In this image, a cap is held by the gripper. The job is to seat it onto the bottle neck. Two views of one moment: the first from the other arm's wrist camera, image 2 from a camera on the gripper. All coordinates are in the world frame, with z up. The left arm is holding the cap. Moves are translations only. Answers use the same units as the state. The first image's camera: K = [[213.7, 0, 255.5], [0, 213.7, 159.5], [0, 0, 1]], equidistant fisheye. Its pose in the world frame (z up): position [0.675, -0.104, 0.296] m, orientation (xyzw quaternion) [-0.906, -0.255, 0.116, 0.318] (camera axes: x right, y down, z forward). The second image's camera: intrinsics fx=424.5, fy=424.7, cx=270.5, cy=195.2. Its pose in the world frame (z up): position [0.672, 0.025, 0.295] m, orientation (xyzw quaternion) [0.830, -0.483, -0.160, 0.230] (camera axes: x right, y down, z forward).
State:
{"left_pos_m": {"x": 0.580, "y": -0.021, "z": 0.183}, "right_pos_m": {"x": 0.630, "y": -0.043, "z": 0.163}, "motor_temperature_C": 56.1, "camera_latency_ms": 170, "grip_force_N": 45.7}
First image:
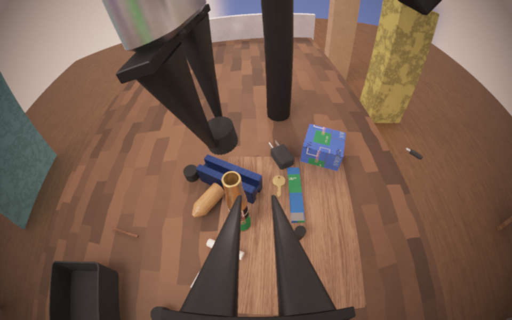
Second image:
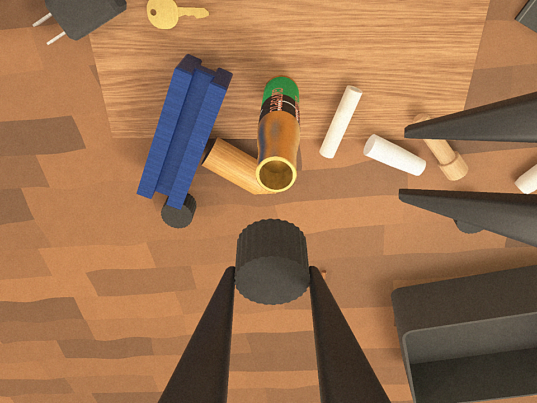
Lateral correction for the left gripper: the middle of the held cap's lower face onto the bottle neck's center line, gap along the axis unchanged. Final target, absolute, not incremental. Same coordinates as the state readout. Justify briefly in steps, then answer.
Now at {"x": 0.580, "y": -0.021, "z": 0.183}
Move by {"x": -0.001, "y": 0.000, "z": 0.000}
x: 0.580 - 0.001 = 0.579
y: -0.021 + 0.000 = -0.021
z: 0.183 + 0.000 = 0.183
Answer: {"x": 0.579, "y": -0.021, "z": 0.183}
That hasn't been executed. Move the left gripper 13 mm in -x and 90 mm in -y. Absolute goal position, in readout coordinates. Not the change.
{"x": 0.567, "y": -0.111, "z": 0.183}
